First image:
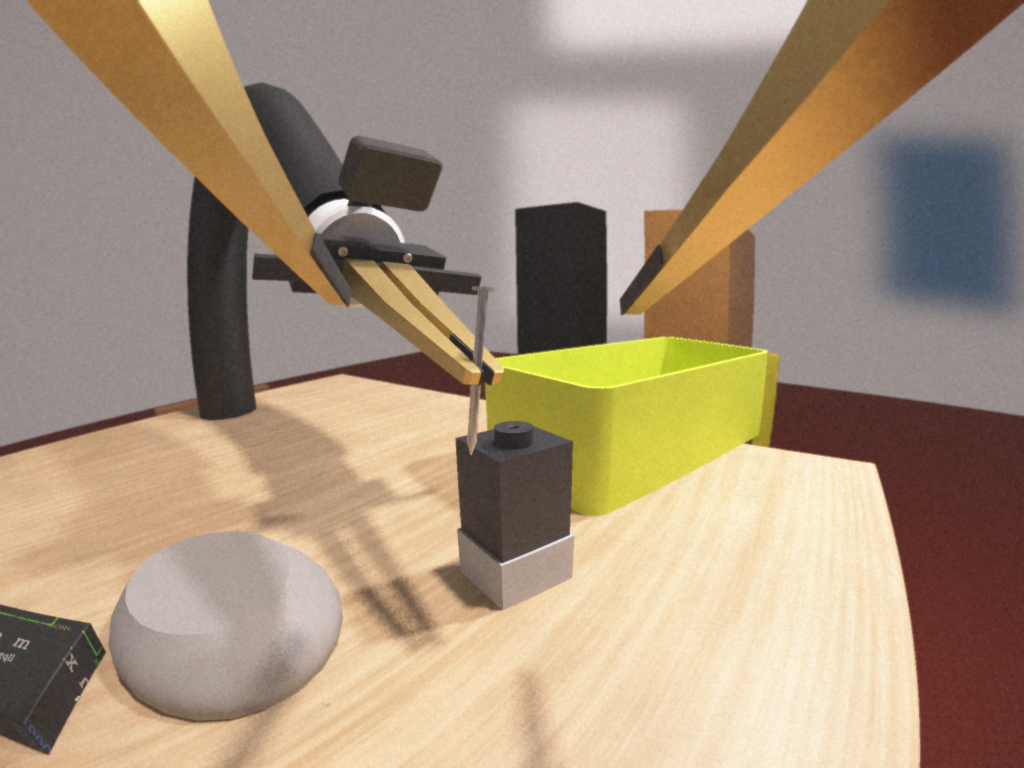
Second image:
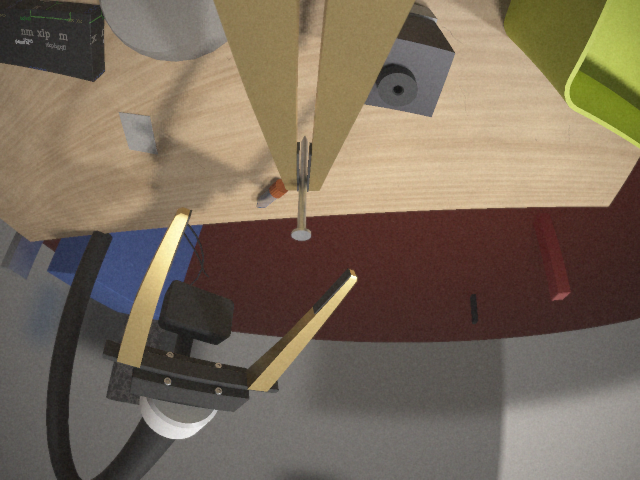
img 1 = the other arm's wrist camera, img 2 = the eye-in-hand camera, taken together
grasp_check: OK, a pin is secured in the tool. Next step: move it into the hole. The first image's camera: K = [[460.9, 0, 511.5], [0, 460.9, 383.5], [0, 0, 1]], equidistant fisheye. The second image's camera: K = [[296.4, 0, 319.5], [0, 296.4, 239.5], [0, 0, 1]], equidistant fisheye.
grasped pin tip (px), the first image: [470, 454]
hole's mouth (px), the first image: [513, 426]
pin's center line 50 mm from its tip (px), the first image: [483, 288]
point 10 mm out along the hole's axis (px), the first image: [513, 402]
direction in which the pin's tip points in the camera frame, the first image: [-0.08, 0.99, 0.15]
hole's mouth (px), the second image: [397, 90]
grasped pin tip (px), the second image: [304, 135]
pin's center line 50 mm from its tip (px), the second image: [301, 234]
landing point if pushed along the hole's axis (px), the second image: [306, 129]
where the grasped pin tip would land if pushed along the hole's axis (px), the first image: [471, 468]
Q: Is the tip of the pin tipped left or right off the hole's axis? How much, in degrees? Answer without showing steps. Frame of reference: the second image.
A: left, 7°
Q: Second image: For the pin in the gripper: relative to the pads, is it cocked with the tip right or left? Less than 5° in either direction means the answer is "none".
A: none
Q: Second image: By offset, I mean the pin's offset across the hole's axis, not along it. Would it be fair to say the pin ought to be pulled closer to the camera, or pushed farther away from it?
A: pulled
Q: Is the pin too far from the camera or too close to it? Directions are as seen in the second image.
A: Too far from the camera, by 24 mm.
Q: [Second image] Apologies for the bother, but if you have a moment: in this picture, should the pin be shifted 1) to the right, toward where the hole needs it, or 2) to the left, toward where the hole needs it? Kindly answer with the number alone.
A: 1
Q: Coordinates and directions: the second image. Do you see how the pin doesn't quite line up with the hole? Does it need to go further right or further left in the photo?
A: It needs to go further right.
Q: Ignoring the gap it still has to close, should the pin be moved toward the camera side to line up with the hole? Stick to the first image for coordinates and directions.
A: No
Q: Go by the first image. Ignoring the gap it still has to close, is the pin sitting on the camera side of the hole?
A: Yes
